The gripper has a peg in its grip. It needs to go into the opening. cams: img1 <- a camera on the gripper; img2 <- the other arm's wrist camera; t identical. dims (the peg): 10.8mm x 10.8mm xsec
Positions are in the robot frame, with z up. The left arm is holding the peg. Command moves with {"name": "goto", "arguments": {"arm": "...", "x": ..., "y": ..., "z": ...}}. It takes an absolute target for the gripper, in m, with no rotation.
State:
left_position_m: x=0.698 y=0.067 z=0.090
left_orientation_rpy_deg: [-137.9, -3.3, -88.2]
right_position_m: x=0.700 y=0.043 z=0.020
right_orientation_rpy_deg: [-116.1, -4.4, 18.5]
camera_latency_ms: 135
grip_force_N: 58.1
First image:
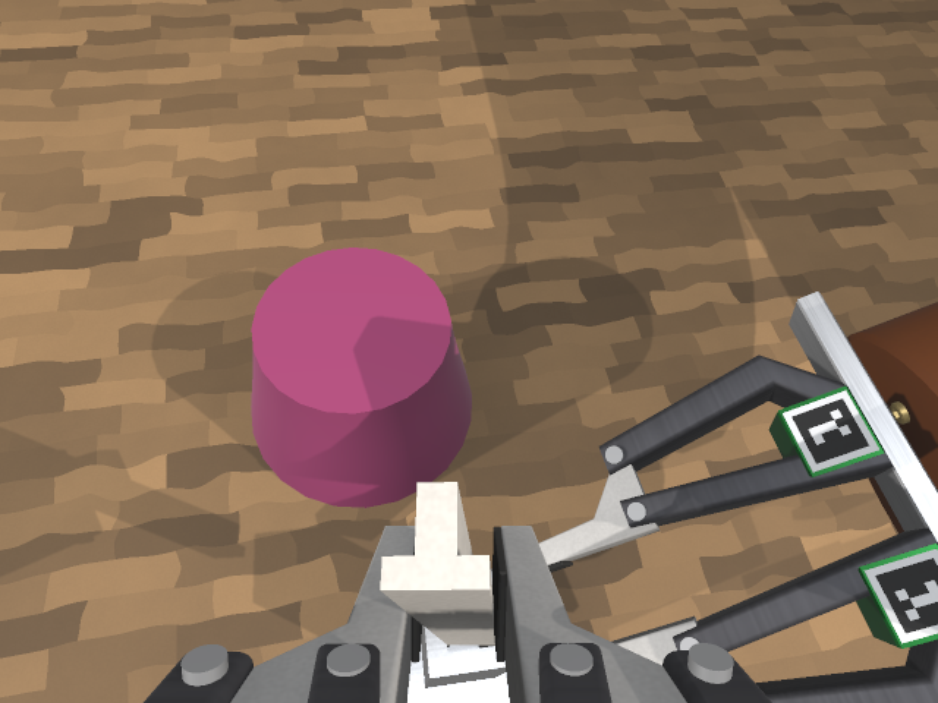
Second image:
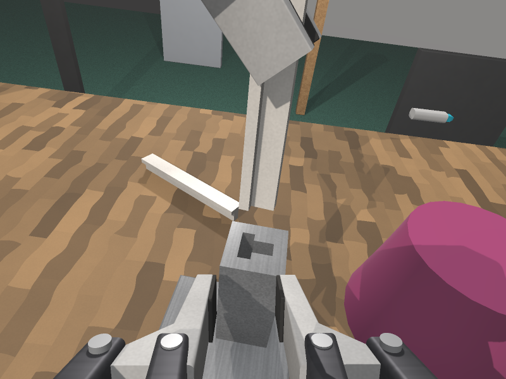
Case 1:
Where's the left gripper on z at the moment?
0.090 m

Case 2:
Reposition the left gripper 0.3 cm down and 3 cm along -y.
{"name": "goto", "arguments": {"arm": "left", "x": 0.698, "y": 0.037, "z": 0.087}}

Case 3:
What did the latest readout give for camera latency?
135 ms
